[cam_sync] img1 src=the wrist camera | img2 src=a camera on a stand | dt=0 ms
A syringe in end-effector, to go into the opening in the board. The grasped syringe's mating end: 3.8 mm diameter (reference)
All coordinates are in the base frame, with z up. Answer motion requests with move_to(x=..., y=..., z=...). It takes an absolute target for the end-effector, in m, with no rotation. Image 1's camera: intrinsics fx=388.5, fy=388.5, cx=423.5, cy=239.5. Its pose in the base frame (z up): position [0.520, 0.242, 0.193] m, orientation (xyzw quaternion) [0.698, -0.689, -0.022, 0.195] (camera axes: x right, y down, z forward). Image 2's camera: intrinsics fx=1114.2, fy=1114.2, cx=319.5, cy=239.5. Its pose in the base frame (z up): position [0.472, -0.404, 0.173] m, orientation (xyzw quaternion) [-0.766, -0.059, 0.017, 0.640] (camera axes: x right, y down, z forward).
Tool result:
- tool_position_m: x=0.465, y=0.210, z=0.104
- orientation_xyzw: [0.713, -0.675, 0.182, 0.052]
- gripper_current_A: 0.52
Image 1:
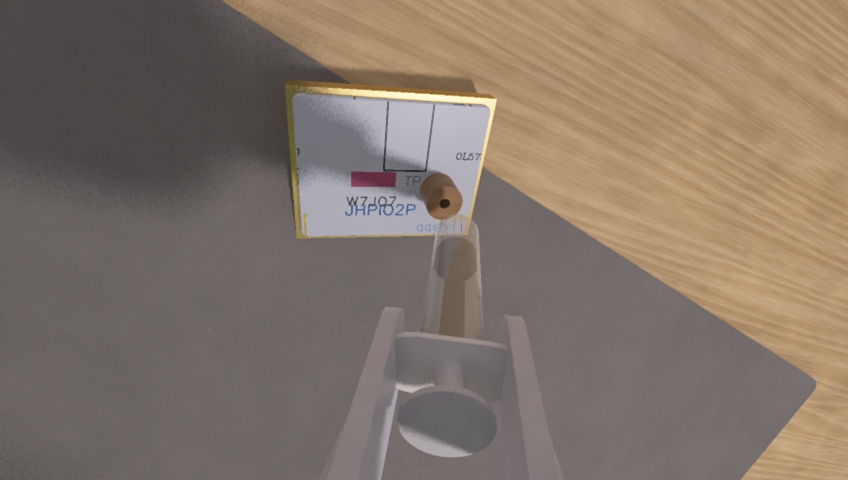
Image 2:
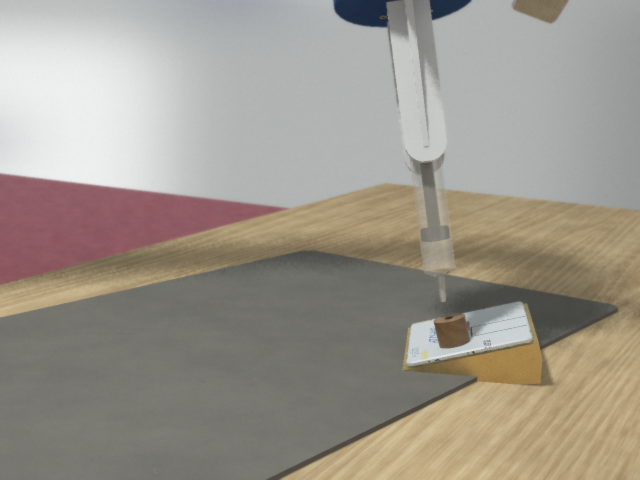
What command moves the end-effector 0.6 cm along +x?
move_to(x=0.471, y=0.210, z=0.104)
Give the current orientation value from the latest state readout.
[0.713, -0.675, 0.182, 0.052]
